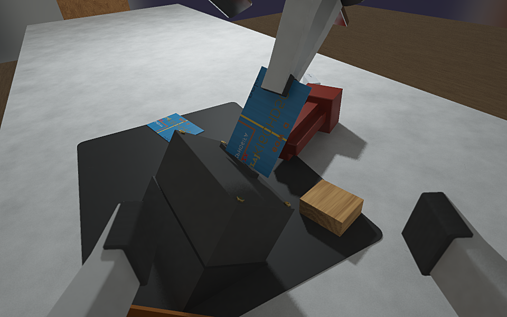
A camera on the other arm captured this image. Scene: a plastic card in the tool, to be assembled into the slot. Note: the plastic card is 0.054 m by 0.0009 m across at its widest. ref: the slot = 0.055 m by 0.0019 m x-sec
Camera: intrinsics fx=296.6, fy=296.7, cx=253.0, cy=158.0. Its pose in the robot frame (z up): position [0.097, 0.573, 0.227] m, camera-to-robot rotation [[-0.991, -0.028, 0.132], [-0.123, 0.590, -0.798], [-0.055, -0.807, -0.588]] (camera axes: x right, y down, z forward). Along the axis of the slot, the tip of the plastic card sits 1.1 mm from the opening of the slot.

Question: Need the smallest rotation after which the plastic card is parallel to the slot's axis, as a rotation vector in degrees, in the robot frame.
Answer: [-1, -2, -1]
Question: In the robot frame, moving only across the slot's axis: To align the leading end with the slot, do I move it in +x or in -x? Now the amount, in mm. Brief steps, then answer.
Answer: Move right ≈ -8.3 mm, along [-0.90, 0.13, -0.42]
Move away from the camera ≈ 12.2 mm, along [0.05, -0.93, -0.38]
x: -8.3 × -0.9 + 12.2 × 0.05 = 8.1 mm
Answer: +x, 8.1 mm
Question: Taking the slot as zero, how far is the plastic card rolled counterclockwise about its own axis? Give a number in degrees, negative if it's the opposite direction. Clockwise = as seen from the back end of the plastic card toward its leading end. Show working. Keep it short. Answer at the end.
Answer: Across its leading end, its midline runs from (226, 150) to (266, 177)
Matched to the slot, that would run from (232, 151) to (261, 177)
So it's rolled about 19° counterclockwise
Answer: 19
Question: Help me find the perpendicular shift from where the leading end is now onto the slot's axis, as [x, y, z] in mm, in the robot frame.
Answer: [8.1, -12.3, -1.0]
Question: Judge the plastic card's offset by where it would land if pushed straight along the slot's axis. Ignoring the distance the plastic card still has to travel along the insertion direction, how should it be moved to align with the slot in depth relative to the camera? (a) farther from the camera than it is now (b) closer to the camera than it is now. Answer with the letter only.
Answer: a
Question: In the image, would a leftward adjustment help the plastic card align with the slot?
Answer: Yes
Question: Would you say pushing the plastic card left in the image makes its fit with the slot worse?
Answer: No
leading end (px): (245, 163)
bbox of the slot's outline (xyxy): [225, 144, 254, 171]
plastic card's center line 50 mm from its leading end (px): (268, 114)
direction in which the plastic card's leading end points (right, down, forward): [-0.41, 0.88, 0.24]
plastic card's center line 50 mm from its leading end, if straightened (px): (269, 115)
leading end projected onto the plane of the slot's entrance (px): (245, 164)
